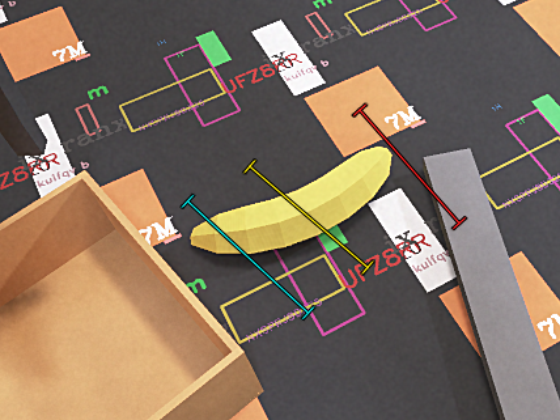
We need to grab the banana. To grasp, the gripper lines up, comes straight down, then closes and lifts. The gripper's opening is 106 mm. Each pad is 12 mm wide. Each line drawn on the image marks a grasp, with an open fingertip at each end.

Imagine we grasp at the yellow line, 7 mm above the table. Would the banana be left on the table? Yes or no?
No
